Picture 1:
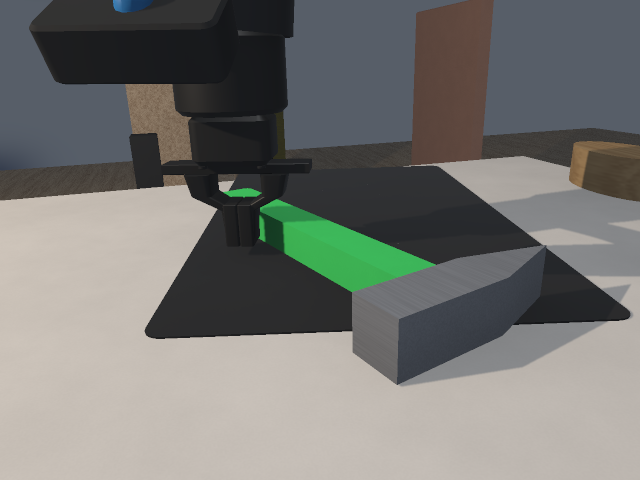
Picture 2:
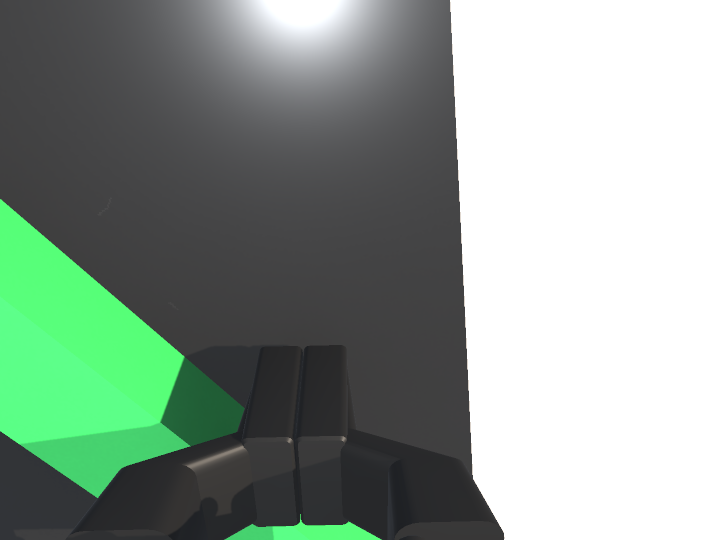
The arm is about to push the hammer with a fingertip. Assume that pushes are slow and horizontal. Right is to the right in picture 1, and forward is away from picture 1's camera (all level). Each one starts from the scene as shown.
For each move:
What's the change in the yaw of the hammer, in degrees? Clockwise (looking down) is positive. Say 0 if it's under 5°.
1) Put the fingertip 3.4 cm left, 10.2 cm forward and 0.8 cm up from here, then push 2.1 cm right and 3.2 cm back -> 0
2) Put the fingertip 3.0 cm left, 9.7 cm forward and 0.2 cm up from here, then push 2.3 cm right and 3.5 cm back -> 0
